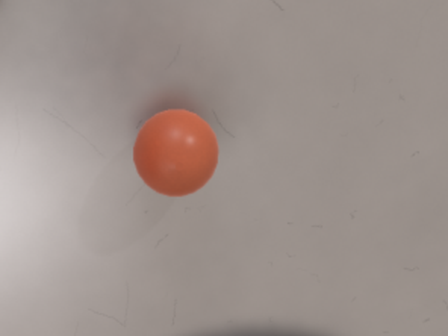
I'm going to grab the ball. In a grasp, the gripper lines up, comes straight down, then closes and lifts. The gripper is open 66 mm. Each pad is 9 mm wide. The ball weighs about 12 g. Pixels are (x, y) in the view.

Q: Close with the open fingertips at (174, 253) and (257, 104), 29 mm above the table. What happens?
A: The fingers miss it, and close on air.
